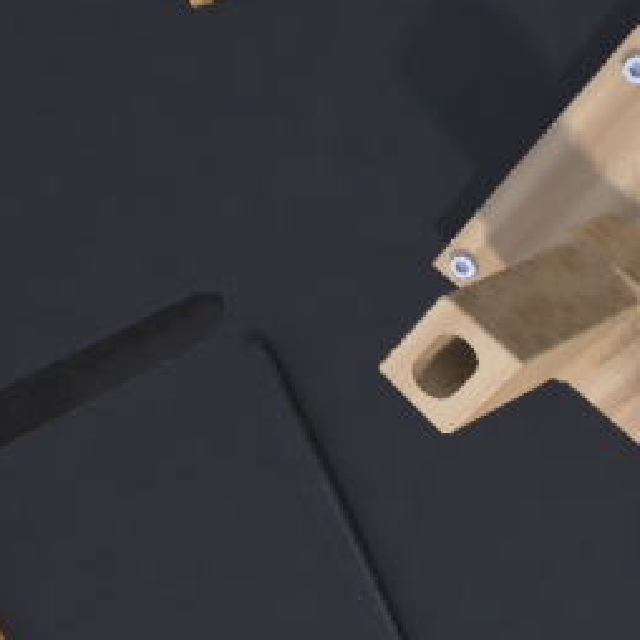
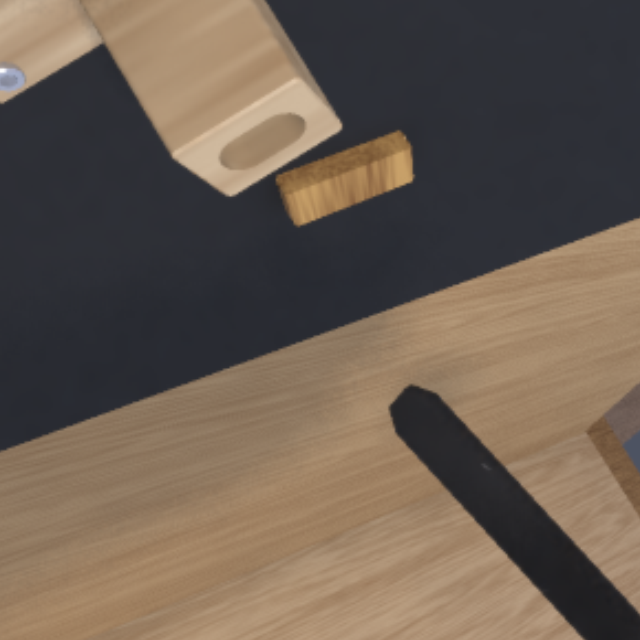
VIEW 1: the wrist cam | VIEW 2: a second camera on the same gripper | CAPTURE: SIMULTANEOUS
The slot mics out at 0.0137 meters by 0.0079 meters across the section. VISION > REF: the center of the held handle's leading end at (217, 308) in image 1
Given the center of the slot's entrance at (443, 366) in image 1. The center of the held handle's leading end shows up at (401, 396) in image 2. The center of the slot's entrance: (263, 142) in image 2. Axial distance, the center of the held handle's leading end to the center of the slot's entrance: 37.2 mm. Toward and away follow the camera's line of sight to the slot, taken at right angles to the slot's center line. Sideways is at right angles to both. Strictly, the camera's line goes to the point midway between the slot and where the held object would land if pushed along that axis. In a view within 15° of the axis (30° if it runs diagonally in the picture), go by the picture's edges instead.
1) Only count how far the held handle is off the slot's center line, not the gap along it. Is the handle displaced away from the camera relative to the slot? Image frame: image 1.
Yes

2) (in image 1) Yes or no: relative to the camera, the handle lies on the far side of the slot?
Yes

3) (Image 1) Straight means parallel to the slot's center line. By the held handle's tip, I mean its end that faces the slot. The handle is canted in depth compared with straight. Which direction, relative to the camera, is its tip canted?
Toward the camera

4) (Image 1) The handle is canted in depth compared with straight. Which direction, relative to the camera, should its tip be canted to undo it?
Away from the camera

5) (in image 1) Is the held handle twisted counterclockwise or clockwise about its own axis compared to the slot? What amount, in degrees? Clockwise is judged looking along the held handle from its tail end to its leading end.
Counterclockwise, 17°

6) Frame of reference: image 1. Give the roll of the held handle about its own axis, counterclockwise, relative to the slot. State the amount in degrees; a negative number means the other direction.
17

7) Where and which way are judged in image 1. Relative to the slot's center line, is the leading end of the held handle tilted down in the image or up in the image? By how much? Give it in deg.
Up, 4°

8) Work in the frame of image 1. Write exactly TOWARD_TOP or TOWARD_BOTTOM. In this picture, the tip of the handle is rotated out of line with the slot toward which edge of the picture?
TOWARD_TOP
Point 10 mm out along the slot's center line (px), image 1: (406, 384)
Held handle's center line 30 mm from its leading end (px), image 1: (65, 385)
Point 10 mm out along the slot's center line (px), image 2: (296, 196)
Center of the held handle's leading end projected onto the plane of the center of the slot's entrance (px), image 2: (293, 218)
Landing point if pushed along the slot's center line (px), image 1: (366, 250)
